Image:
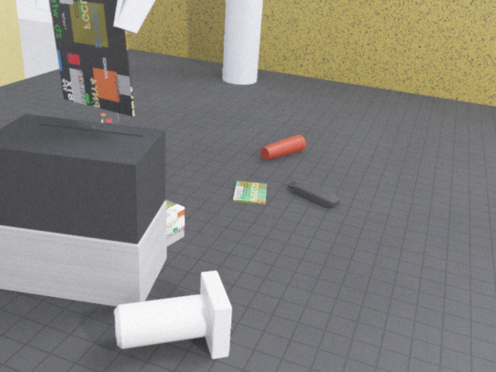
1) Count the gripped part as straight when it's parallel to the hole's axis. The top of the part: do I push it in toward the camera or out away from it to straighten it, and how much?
In toward the camera, 2 degrees
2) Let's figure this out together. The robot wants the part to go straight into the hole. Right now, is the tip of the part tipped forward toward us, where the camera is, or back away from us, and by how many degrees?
Forward toward us, 2 degrees.
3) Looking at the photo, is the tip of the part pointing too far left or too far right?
It's pointing too far right.
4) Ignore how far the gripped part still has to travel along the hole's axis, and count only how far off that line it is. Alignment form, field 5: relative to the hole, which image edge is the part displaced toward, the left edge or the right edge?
Right edge
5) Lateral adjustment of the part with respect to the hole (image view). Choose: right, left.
Left
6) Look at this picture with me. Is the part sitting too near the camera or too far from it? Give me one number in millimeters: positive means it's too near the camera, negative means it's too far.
-8 mm
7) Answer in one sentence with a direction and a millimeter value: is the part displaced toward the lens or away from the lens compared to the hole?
It is displaced 8 mm away from the lens.
